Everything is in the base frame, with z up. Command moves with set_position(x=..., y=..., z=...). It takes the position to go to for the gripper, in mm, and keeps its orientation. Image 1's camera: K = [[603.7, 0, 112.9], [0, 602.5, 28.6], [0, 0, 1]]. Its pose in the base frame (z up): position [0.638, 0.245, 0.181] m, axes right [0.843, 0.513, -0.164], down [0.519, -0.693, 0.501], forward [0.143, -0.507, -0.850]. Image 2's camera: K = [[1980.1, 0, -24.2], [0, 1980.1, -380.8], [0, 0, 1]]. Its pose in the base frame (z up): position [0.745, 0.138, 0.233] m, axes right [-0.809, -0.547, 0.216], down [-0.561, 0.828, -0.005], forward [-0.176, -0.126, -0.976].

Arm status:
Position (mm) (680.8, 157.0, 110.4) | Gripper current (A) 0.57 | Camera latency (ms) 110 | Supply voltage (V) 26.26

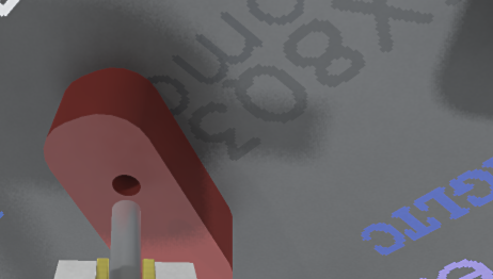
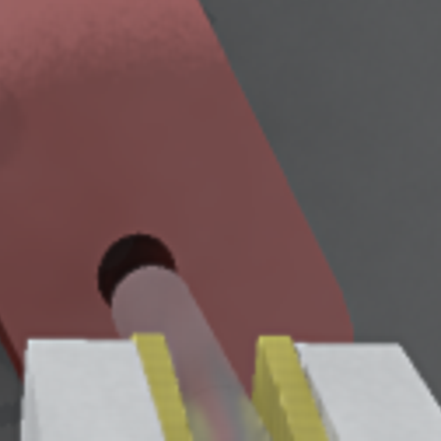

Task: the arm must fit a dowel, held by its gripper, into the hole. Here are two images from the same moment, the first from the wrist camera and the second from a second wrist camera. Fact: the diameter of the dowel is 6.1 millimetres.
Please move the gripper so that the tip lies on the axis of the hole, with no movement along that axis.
set_position(x=680.0, y=156.4, z=110.4)
